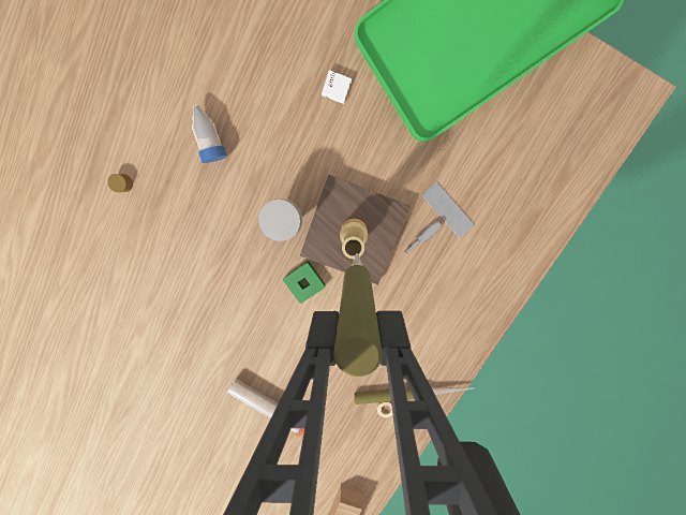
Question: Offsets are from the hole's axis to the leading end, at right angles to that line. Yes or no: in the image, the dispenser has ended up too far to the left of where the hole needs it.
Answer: No
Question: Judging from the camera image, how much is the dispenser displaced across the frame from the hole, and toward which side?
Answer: 3 mm toward the right
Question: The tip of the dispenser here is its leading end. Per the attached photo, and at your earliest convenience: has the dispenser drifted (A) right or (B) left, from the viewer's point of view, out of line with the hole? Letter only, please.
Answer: A
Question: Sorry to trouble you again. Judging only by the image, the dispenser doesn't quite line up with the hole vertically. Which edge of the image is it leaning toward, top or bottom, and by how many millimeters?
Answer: Top, 2 mm
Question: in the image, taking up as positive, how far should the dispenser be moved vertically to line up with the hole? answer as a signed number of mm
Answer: -2 mm
